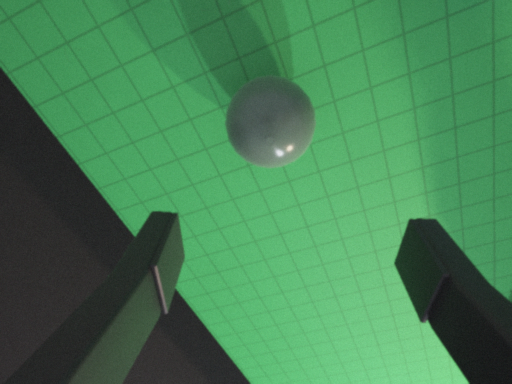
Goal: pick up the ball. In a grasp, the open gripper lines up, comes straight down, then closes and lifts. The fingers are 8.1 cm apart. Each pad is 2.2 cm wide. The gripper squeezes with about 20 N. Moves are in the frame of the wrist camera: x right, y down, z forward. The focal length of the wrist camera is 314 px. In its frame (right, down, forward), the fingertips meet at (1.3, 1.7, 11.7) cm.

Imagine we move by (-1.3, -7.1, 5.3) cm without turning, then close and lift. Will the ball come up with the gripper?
No.

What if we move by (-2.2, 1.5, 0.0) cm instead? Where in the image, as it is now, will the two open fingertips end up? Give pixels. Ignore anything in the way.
(124, 276) and (342, 283)

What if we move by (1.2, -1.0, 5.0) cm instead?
(227, 204) and (380, 208)

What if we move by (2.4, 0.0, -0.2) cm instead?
(245, 236) and (470, 242)

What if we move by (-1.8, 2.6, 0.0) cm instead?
(134, 305) and (352, 313)

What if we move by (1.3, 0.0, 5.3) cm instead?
(228, 222) and (379, 226)

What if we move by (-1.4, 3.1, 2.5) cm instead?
(163, 294) and (343, 300)
